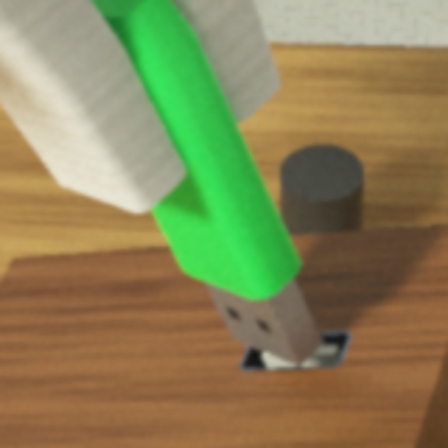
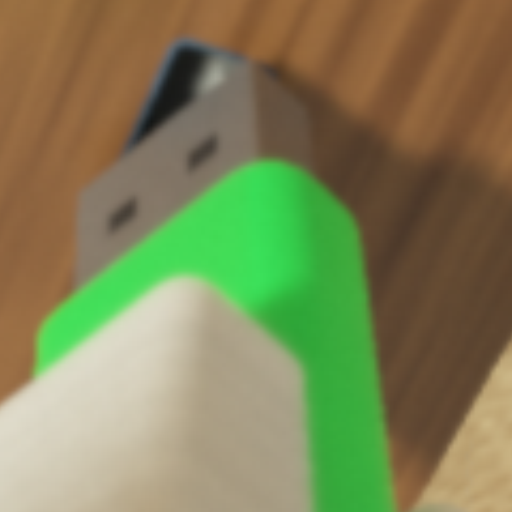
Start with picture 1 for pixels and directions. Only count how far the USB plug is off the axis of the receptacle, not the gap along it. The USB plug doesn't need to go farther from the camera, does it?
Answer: No, it doesn't.
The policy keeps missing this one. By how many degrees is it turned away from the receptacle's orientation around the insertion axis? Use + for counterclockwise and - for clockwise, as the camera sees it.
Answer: -26.1°
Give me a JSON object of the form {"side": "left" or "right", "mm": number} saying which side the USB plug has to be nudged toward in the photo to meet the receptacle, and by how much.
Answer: {"side": "right", "mm": 1.3}
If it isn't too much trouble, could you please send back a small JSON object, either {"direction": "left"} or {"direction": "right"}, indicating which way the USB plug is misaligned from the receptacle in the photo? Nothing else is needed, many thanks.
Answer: {"direction": "left"}
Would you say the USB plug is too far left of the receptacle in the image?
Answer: Yes
